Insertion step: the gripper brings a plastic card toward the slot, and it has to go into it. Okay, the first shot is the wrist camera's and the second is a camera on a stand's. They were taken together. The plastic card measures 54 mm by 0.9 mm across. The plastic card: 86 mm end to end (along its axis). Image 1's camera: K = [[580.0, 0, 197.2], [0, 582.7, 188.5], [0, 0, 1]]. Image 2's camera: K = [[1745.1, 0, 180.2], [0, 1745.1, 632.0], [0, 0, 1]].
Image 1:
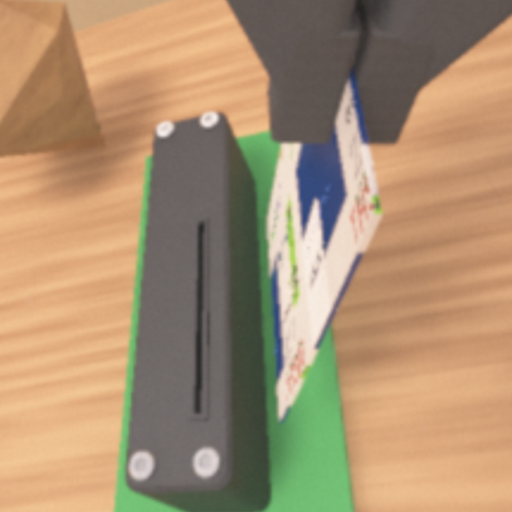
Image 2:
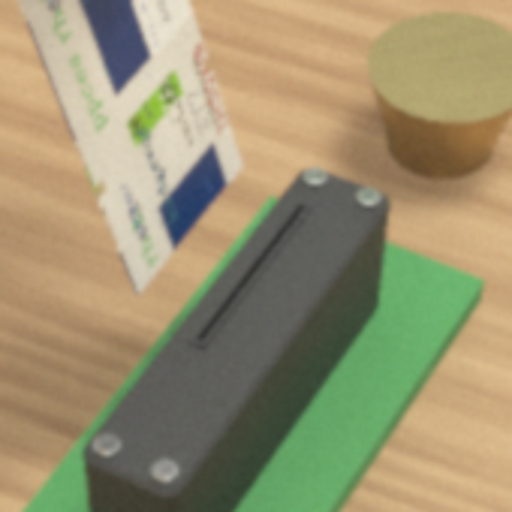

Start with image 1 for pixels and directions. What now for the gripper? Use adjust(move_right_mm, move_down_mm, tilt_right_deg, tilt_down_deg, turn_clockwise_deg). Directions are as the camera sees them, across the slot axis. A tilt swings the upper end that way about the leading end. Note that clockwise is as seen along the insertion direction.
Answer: adjust(-20.5, -4.6, -19, -1, 0)
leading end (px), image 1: x=274, y=311
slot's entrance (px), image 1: x=199, y=307
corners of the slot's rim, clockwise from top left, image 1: x=198, y=223, x=204, y=222, x=201, y=411, x=194, y=412
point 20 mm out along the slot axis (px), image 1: x=172, y=274
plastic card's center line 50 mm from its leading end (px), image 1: x=304, y=198
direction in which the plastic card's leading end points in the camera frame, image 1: [0.00, 0.59, 0.81]
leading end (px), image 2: x=191, y=229
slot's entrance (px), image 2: x=252, y=270
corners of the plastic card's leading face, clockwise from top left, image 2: x=238, y=169, x=241, y=169, x=141, y=291, x=139, y=291
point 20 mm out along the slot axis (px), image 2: x=253, y=212
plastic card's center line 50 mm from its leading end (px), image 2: x=129, y=59
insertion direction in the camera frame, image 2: [0.02, 0.54, 0.84]
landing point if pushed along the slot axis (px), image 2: x=191, y=232
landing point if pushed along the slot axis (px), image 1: x=275, y=313

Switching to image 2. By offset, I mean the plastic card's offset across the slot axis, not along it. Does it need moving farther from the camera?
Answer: No.

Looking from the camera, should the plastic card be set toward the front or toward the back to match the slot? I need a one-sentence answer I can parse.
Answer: It should be set toward the front.

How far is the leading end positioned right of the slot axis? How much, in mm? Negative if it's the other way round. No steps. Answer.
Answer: -15.8

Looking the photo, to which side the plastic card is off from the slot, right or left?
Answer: Left
